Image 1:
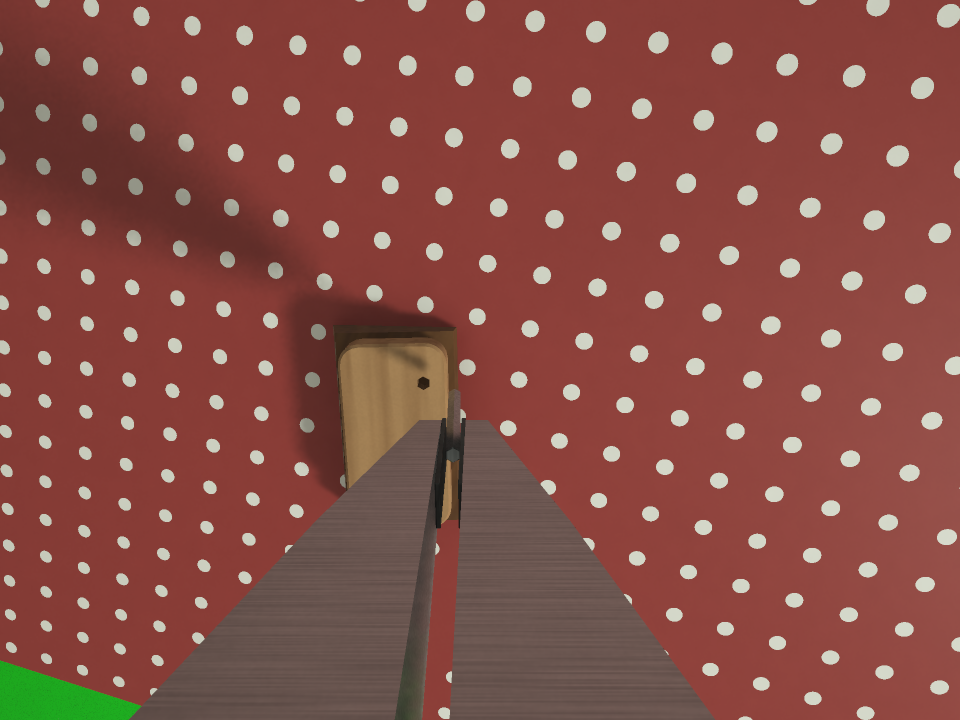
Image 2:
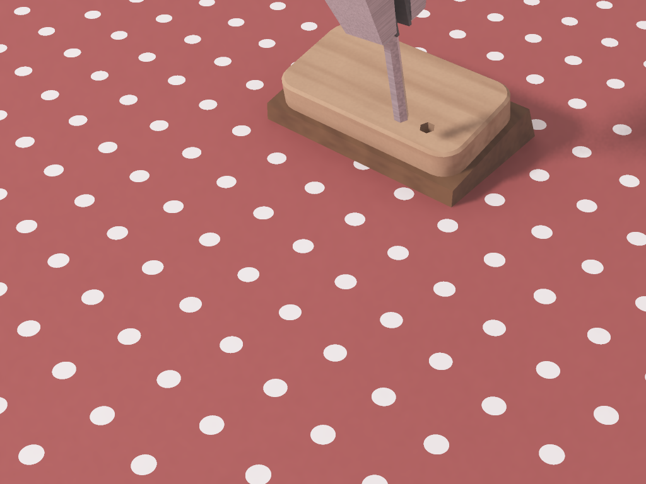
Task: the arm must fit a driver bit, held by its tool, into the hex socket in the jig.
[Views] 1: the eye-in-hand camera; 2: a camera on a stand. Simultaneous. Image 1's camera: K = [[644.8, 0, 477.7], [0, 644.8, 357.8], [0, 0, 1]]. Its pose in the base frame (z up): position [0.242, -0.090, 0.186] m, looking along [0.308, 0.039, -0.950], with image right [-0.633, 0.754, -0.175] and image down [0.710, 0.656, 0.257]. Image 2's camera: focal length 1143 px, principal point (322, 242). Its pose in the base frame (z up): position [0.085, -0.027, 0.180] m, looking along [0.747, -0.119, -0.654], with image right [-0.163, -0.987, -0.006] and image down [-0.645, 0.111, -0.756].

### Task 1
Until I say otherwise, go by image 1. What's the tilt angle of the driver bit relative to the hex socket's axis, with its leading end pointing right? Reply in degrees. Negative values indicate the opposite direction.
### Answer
-1
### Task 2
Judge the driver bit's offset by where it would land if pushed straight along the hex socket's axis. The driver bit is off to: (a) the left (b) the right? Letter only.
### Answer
b
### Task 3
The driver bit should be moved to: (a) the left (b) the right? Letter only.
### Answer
a
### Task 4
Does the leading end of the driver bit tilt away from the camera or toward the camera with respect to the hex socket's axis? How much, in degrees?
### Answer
Toward, 1°
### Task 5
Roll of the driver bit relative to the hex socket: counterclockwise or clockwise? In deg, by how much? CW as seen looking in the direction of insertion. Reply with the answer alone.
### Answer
Clockwise, 1°
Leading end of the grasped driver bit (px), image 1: (454, 394)
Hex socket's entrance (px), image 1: (423, 383)
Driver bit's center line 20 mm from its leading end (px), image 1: (453, 422)
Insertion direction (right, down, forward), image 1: [-0.01, -0.26, 0.97]
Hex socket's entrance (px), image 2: (427, 127)
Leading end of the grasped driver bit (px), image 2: (401, 118)
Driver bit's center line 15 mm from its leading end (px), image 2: (395, 70)
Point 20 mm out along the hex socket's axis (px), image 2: (422, 66)
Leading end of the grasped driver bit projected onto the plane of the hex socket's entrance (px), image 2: (404, 149)
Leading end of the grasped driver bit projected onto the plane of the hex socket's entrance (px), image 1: (455, 383)
